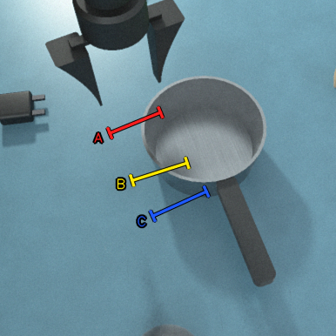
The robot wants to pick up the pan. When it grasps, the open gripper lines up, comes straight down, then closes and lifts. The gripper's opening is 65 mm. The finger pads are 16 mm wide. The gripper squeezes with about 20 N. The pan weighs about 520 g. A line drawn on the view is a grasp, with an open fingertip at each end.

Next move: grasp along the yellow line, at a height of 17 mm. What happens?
It swings in the fingers, since they grip too far from its center of mass.
